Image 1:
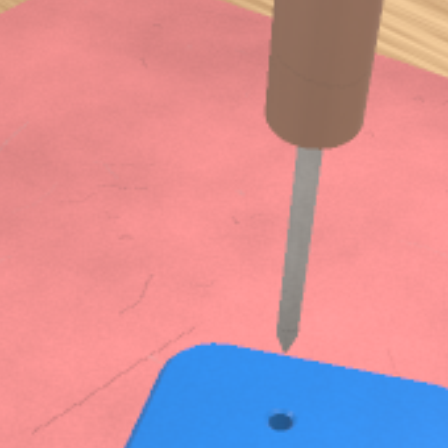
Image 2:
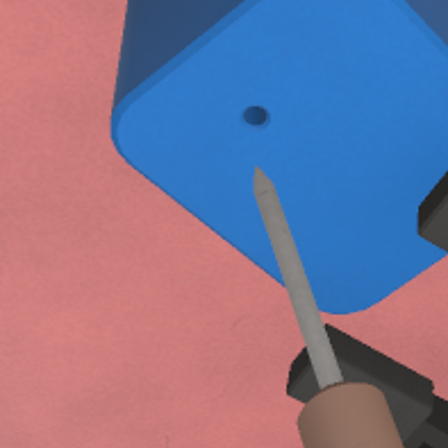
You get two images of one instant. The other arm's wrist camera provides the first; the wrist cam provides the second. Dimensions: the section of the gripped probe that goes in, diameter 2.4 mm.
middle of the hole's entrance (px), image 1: (280, 419)
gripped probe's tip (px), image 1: (284, 352)
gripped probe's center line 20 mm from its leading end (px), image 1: (298, 239)
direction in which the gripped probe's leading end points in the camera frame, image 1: [-0.01, 0.64, 0.77]
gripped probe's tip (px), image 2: (256, 167)
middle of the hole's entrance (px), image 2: (255, 118)
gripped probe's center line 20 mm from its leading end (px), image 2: (297, 286)
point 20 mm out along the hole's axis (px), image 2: (257, 214)
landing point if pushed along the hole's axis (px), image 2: (255, 117)
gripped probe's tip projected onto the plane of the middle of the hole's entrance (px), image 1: (280, 419)

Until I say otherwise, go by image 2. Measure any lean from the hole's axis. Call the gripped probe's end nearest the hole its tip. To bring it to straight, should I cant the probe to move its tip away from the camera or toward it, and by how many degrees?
Tip away from the camera, 6.6°

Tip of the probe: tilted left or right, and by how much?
Left by 12.0°

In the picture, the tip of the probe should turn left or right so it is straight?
right

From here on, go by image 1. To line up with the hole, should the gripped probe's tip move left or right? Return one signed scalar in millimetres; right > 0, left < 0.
0.0
